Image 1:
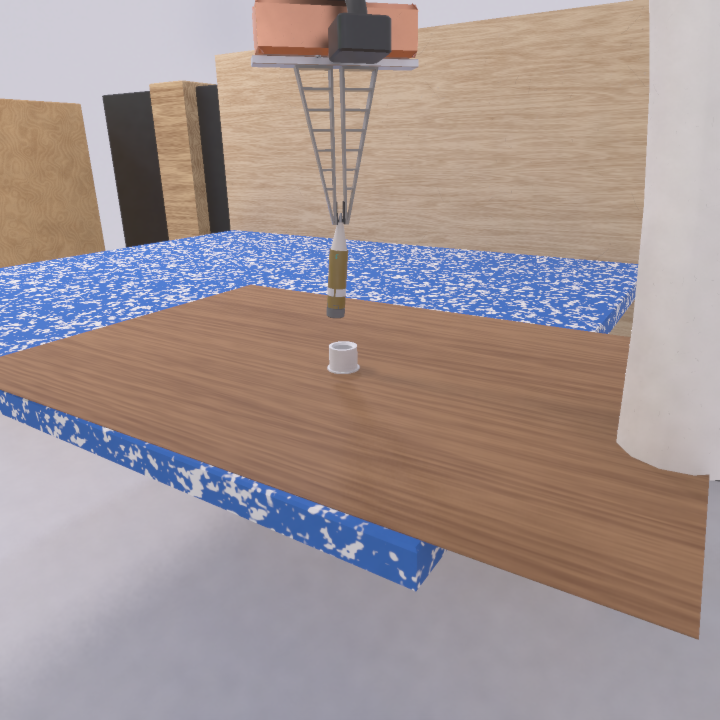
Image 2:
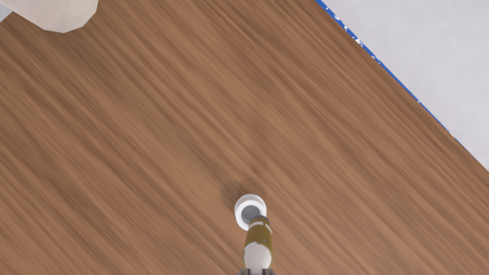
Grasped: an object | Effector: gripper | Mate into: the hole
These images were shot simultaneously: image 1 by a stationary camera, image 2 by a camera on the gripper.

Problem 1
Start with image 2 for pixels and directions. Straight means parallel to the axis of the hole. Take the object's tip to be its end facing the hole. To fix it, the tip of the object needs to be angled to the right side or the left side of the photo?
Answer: It needs to be angled to the left side.

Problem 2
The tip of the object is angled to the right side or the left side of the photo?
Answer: It is angled to the right side.

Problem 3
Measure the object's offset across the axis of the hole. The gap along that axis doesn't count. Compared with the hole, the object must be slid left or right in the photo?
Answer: Left
